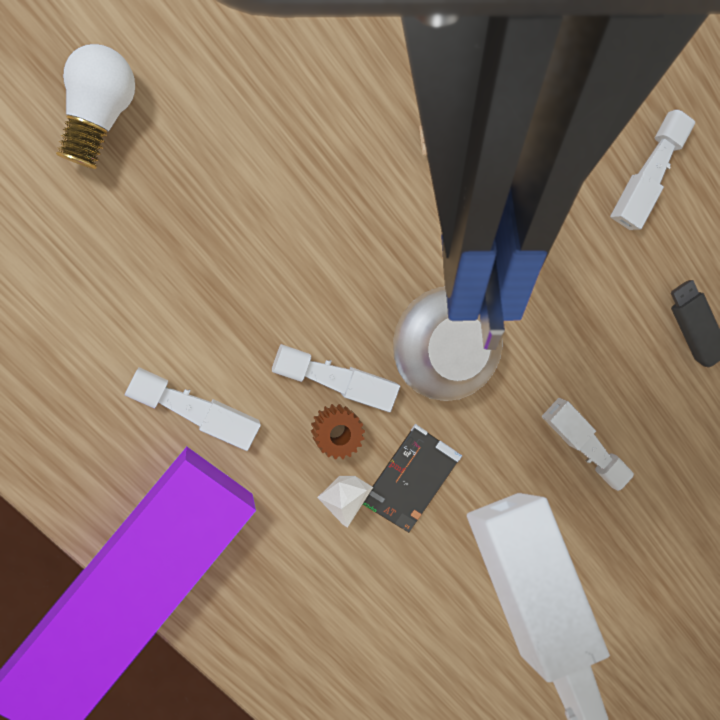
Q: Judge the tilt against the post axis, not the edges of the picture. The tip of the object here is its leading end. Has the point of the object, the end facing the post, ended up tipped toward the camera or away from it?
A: Toward the camera

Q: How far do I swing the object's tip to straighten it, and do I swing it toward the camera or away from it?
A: 24°, away from the camera

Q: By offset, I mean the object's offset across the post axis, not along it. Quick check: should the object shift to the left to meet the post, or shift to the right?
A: It should shift to the right.

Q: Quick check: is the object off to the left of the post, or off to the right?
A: It's off to the left.

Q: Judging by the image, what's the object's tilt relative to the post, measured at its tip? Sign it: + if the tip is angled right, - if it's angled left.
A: -15°

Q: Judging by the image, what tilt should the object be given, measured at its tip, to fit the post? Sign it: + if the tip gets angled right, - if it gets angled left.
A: 15°
